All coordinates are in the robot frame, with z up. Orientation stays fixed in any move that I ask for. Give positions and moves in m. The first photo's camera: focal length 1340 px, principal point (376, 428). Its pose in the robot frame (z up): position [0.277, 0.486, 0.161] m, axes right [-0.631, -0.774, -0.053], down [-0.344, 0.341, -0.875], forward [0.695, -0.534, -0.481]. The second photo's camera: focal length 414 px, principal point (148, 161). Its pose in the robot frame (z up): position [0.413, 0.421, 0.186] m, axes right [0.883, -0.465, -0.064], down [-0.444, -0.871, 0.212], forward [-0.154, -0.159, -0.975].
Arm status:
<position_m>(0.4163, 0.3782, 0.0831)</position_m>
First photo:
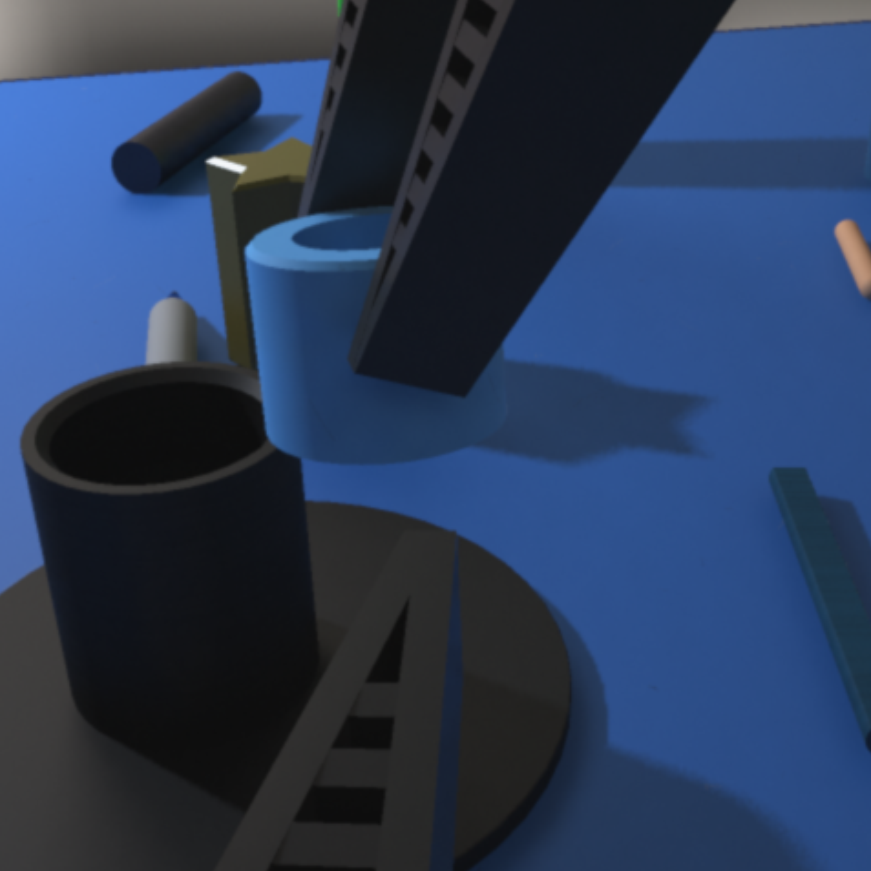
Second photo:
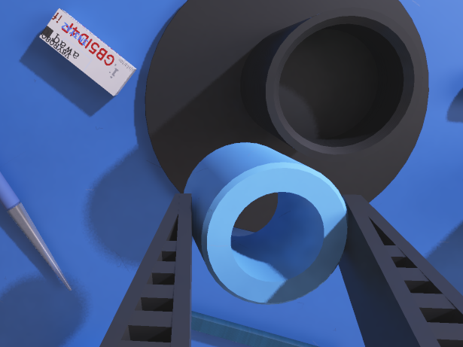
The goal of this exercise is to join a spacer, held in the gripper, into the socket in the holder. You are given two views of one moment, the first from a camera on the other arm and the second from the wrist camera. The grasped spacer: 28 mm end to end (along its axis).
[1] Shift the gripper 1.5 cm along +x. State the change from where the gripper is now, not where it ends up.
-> (0.0150, 0.0000, 0.0000)
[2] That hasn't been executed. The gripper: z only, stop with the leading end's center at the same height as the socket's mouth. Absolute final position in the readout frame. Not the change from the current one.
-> (0.4163, 0.3782, 0.0720)
